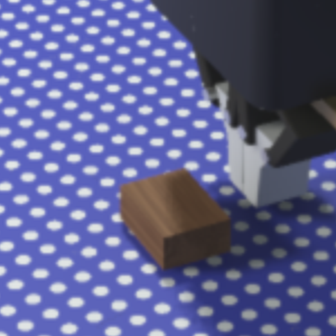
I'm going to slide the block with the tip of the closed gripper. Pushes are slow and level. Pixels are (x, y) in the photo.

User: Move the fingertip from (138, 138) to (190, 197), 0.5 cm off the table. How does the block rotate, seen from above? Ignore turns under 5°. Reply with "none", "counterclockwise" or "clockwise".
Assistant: clockwise
